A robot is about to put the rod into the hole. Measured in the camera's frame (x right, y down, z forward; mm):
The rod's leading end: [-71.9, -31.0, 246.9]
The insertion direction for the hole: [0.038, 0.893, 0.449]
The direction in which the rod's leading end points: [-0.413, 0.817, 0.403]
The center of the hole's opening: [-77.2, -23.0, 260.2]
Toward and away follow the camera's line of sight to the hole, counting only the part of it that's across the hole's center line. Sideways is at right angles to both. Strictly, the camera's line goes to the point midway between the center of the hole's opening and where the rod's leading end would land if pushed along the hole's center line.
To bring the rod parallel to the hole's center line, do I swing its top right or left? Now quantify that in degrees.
25 degrees left
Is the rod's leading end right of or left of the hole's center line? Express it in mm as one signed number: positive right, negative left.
2.9
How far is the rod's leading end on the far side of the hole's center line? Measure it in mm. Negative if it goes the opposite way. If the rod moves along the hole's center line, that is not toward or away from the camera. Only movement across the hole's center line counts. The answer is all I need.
-9.6
